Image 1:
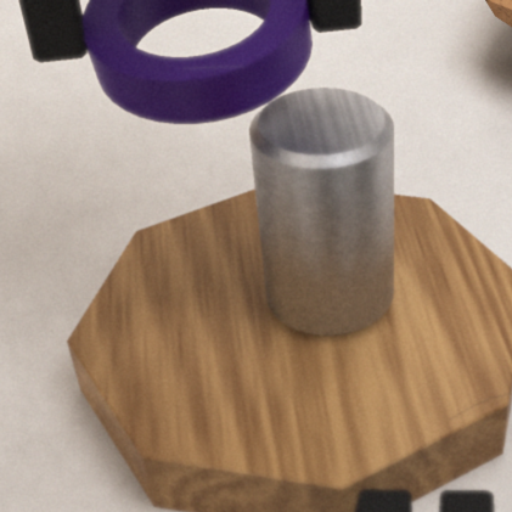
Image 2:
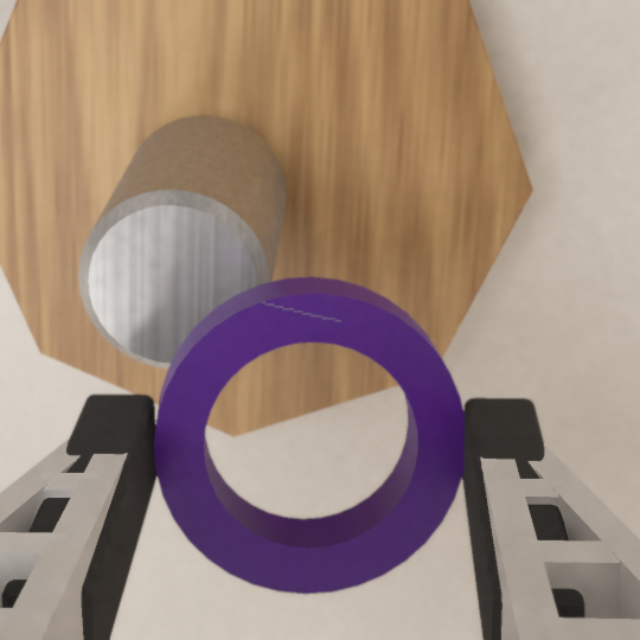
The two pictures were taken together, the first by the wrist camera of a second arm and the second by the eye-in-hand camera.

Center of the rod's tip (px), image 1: (321, 120)
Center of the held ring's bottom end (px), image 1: (205, 53)
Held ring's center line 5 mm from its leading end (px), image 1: (197, 21)
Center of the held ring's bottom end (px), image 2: (306, 421)
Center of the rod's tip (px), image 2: (172, 285)
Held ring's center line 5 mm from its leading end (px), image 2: (310, 439)
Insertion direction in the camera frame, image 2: [0.05, -0.30, 0.95]
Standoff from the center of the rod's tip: 5 mm
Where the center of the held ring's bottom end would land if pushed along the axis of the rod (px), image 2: (308, 398)
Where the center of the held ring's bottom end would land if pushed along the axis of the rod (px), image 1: (209, 86)
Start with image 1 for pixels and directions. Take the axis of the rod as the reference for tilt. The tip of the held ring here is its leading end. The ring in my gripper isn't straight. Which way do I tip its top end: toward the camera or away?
Away from the camera.
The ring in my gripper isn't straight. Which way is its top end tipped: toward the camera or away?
Toward the camera.
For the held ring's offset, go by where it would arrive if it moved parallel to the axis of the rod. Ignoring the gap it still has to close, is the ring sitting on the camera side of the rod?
No
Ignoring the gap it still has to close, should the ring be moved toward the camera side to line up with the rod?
Yes
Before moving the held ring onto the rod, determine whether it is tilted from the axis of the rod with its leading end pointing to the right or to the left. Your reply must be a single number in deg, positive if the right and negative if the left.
5.2
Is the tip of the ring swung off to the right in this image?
Yes.
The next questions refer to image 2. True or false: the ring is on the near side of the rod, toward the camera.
False
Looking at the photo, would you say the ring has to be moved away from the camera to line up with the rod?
No
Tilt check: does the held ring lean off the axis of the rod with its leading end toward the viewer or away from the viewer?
Away
